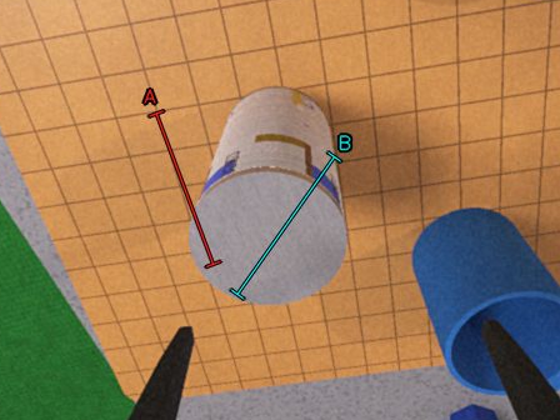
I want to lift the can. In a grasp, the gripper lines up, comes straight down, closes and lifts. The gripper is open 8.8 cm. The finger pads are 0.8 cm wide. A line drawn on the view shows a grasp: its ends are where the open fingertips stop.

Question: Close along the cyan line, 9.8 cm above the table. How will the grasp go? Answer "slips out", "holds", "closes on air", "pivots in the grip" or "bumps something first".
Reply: holds
